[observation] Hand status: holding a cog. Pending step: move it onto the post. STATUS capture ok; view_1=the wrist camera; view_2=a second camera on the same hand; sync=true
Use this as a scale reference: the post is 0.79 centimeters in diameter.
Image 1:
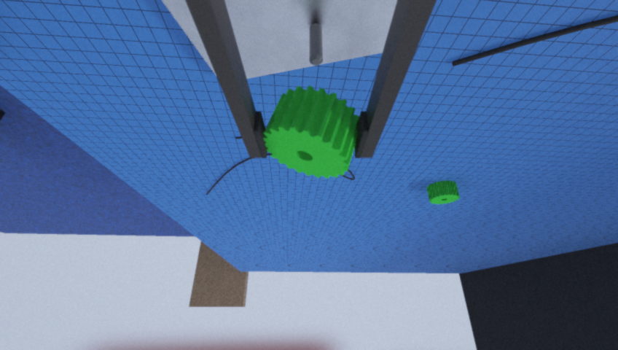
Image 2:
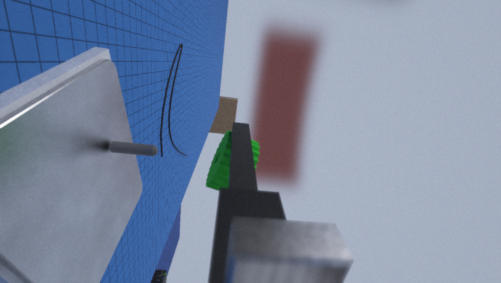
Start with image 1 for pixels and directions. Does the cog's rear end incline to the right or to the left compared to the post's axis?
left

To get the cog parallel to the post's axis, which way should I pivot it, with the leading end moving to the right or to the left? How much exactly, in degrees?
left, 18°

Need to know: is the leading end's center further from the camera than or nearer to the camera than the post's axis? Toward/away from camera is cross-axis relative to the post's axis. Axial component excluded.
nearer
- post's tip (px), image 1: [316, 62]
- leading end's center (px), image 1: [318, 117]
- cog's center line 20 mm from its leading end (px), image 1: [305, 151]
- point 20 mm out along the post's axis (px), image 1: [316, 88]
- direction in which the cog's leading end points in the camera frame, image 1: [0.31, -0.86, 0.41]
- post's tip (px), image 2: [157, 151]
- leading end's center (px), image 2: [217, 157]
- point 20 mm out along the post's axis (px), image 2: [187, 154]
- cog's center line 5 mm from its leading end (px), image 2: [224, 160]
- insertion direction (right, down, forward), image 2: [-0.99, -0.11, -0.11]
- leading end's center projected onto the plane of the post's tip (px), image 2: [155, 151]
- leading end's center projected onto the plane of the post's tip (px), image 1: [317, 58]
